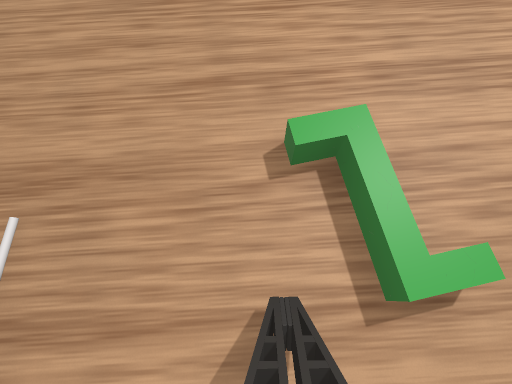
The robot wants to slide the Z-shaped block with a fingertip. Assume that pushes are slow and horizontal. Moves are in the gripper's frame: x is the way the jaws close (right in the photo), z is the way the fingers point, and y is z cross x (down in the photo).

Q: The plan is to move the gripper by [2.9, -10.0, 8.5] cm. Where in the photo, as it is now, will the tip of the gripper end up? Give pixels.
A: [318, 96]

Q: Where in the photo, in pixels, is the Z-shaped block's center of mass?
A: [375, 198]

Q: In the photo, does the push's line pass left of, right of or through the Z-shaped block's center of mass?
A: Left of it

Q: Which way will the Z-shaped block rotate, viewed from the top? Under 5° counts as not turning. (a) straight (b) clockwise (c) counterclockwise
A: b

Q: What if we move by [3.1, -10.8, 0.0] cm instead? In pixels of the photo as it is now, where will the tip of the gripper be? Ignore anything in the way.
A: [368, 81]

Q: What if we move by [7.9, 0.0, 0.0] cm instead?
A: [438, 307]

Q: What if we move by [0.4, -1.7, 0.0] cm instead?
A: [292, 281]

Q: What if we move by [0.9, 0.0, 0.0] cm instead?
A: [300, 309]

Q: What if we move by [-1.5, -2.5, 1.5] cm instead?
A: [253, 251]
